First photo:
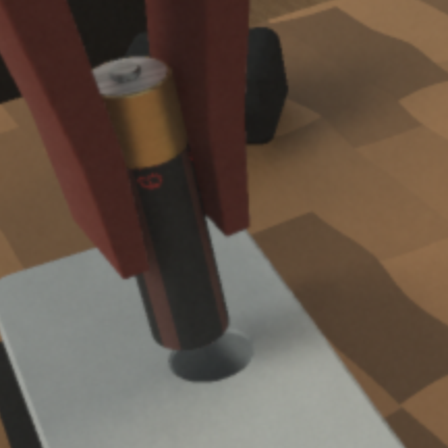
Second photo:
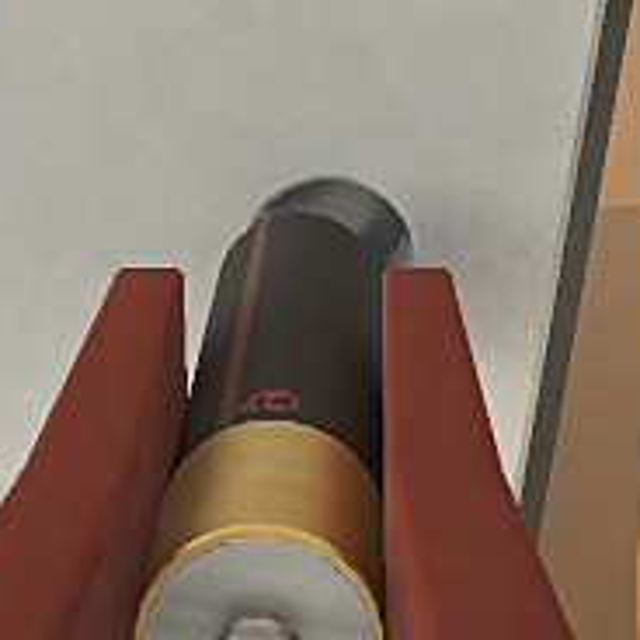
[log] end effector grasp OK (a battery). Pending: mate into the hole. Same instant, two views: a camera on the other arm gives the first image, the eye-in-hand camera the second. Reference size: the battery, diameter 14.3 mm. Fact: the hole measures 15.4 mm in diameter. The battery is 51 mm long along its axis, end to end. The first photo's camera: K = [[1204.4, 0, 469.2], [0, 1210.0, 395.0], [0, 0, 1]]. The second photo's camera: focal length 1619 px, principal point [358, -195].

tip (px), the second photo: [299, 290]
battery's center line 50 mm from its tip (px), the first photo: [125, 75]
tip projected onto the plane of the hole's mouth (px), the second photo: [303, 258]
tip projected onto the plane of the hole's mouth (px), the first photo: [199, 359]
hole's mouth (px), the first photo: [212, 354]
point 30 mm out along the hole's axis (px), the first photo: [178, 219]
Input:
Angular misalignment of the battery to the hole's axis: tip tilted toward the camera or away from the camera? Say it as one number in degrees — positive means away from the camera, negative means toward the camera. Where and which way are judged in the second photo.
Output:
0
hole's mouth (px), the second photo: [330, 263]
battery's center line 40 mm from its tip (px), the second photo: [270, 549]
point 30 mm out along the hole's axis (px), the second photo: [319, 419]
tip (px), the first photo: [191, 327]
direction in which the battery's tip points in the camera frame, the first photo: [0.06, 0.76, 0.65]
